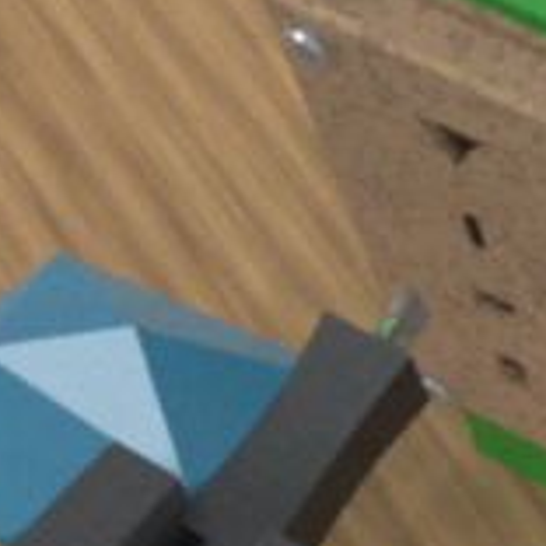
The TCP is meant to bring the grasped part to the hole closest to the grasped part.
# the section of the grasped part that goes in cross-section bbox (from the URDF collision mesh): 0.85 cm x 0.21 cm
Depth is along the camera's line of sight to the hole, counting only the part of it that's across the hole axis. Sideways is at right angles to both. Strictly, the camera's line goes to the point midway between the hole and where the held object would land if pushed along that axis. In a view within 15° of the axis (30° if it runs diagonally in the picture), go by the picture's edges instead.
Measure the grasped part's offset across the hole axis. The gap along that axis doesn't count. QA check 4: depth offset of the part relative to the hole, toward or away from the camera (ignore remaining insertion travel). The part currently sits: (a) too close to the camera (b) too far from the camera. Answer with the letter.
a
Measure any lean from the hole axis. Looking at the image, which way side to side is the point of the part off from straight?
Right
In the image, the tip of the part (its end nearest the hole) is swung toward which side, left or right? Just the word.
right
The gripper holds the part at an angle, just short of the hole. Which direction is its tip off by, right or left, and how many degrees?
Right, 2 degrees
